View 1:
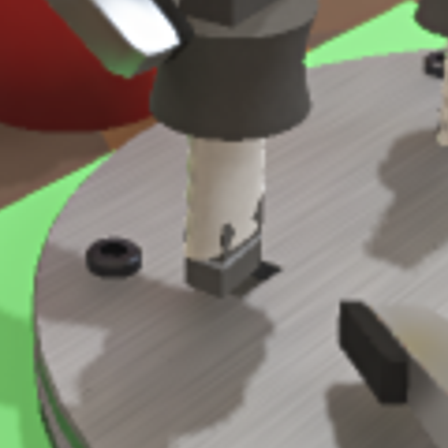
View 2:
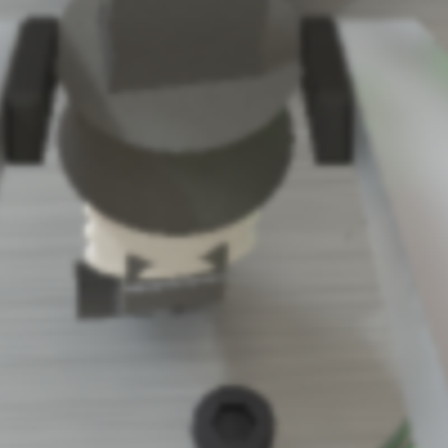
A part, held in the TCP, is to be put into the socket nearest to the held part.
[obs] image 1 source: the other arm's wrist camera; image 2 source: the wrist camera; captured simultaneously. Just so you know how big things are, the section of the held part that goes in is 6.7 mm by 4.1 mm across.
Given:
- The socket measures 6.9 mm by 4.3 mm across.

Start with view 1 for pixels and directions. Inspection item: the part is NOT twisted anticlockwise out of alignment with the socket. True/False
False

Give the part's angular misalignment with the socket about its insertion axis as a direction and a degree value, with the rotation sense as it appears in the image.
anticlockwise 5.6 deg

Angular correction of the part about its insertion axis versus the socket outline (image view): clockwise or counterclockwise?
clockwise

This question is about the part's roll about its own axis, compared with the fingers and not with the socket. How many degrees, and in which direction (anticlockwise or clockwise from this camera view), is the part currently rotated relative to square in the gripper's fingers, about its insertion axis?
8.5°, anticlockwise

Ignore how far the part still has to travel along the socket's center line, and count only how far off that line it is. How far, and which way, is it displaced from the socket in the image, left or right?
2.0 mm left

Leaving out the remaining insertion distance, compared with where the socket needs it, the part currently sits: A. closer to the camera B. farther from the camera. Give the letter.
A

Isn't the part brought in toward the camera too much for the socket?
Yes

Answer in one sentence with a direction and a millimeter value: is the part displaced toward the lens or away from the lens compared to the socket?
It is displaced 2.1 mm toward the lens.

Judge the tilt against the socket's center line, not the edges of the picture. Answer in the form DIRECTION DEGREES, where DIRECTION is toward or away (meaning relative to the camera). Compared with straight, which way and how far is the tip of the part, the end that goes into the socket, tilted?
away 2.5

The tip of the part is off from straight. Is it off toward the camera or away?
away
